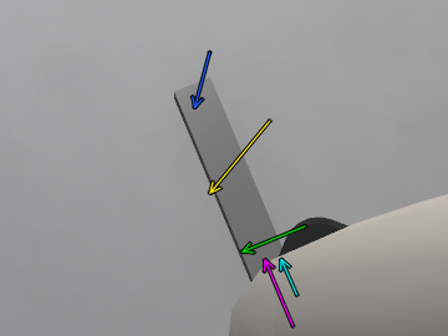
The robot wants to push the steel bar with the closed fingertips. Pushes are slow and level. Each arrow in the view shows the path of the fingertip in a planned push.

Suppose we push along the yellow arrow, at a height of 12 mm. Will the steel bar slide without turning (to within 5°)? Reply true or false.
false
